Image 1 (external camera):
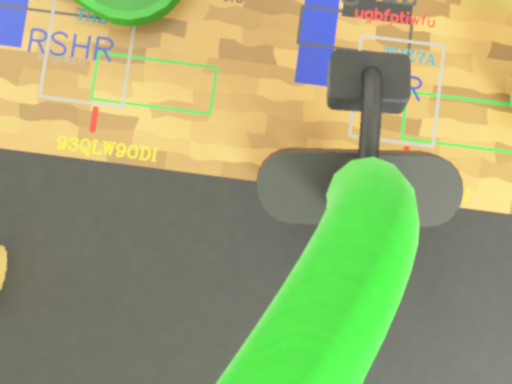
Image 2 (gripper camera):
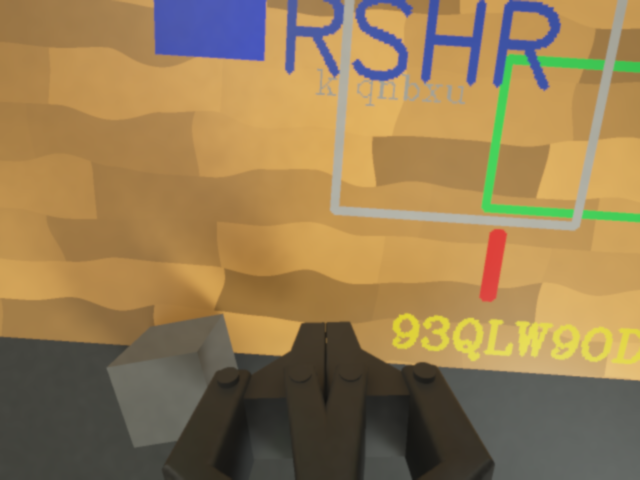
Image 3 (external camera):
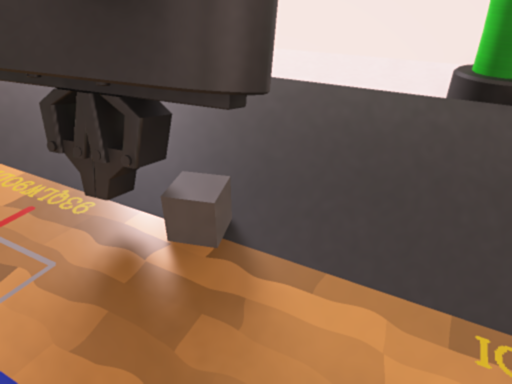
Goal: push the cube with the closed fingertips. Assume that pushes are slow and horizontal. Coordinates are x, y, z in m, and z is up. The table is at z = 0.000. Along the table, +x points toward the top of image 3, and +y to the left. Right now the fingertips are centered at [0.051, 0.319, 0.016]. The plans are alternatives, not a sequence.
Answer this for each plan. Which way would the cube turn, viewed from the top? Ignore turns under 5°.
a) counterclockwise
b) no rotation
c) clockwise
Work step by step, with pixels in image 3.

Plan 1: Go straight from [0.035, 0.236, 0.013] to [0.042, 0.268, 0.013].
Center of mass: [199, 208]
Path: [289, 218] to [216, 209]
The line of the push goes through the center of mass.
That leaves almost no lever to turn it.
Answer: b

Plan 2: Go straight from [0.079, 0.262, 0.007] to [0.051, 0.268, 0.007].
Center of mass: [199, 208]
Path: [235, 181] to [219, 209]
Looking along the push, its line passes 0.007 m left of the center of mass.
Pushing on the left turns it clockwise.
Answer: c
